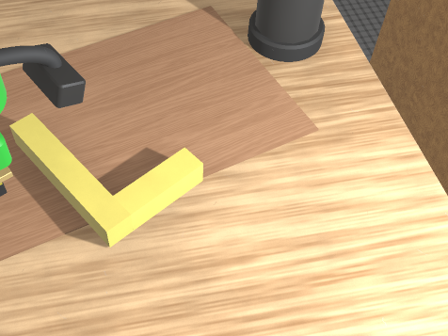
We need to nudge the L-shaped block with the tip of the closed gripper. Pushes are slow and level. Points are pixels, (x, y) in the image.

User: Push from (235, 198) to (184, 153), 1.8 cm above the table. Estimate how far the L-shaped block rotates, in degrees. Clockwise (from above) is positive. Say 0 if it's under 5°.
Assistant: -16
